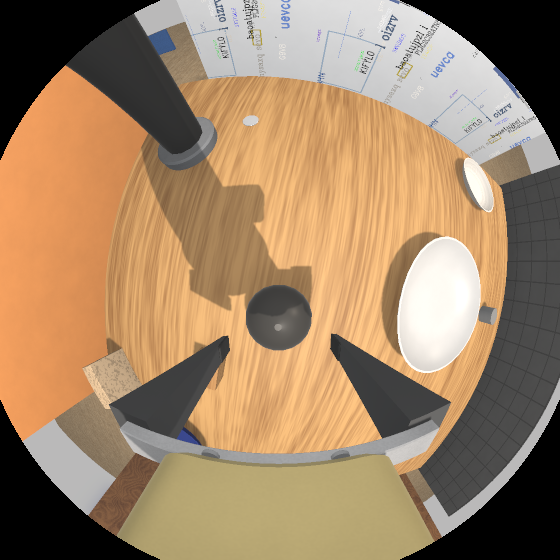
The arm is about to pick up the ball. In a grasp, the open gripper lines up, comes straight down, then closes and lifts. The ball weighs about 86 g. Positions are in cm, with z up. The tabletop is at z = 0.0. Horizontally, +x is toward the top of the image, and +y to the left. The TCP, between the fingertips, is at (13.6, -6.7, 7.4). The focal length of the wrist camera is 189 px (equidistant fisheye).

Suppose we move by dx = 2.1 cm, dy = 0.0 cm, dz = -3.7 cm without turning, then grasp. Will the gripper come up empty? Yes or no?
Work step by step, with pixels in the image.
Open fingertips: (238, 308) and (322, 306)
Their height above the table: 3.7 cm
Way in: clear.
The fingers overlap it by 2.8 cm from their tips.
Width at the pads: 6.3 cm
Once gripped, the pads press on it about 15° from head-on.
Weight: about 86 g
Center of mass: (278, 317), 1.1 cm horizontally from the middle of where it's gripped
The pads can hold that.
Answer: No

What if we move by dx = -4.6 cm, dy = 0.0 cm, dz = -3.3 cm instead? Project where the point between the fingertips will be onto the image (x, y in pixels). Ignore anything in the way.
(280, 371)

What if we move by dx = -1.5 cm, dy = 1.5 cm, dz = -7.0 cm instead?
(267, 332)
